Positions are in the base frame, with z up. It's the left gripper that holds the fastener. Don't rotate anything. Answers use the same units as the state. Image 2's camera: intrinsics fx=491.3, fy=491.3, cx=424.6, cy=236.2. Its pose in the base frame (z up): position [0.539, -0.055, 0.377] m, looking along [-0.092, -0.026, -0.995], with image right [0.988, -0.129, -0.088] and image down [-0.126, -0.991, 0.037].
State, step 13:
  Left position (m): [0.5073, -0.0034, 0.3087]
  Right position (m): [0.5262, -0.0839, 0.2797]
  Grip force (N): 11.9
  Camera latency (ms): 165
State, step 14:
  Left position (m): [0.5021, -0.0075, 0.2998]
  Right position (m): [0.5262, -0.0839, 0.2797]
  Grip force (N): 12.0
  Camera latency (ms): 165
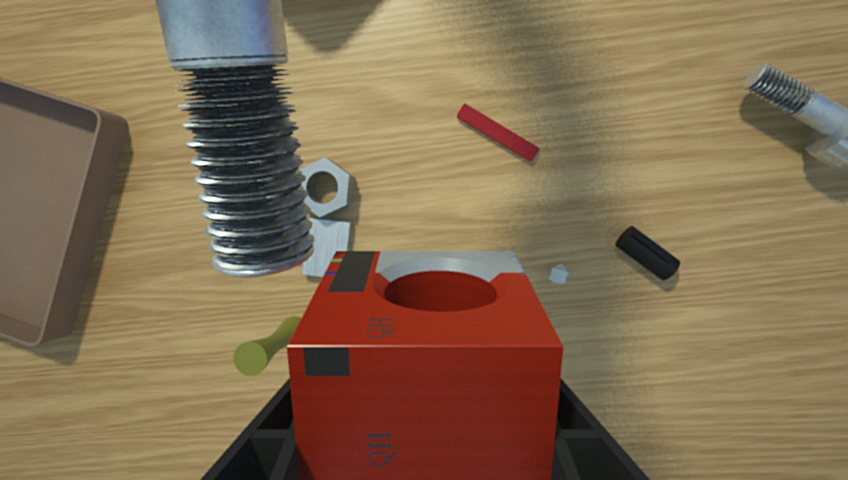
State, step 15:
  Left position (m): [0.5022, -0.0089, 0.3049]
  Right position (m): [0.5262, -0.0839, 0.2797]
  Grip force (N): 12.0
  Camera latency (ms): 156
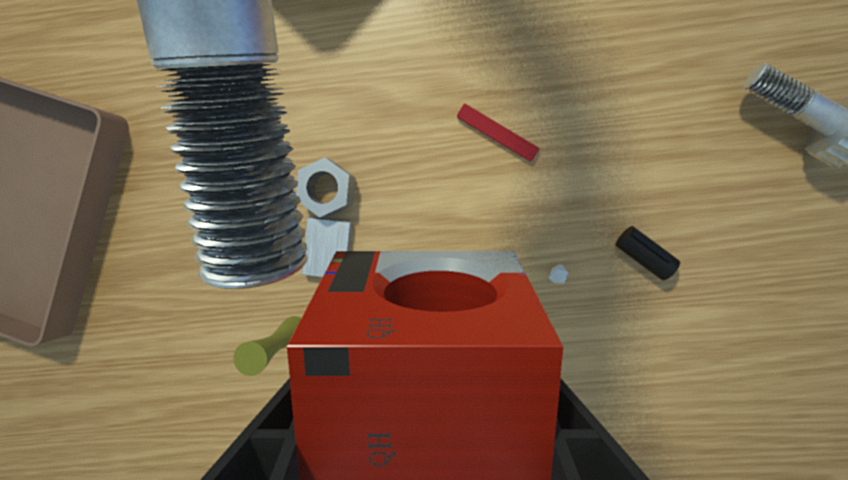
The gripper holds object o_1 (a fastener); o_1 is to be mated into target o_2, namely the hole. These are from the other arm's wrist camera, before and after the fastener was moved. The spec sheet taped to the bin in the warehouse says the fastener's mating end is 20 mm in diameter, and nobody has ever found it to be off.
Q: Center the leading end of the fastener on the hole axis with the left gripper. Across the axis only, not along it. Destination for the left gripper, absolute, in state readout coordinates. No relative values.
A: [0.5365, -0.0145, 0.3057]
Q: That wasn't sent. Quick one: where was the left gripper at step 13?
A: [0.5073, -0.0034, 0.3087]
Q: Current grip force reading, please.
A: 12.0 N
